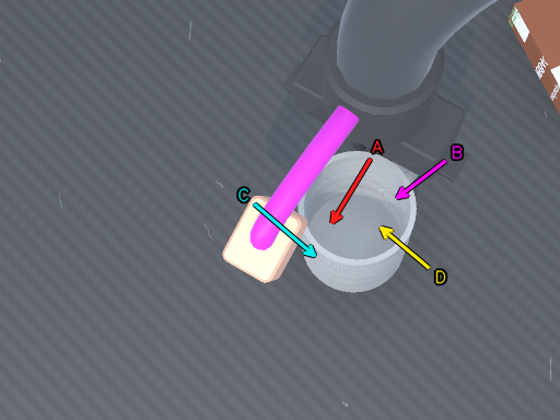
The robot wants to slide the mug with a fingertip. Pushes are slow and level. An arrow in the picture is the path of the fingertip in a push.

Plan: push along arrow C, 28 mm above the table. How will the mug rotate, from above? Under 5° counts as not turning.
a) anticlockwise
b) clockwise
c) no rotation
a
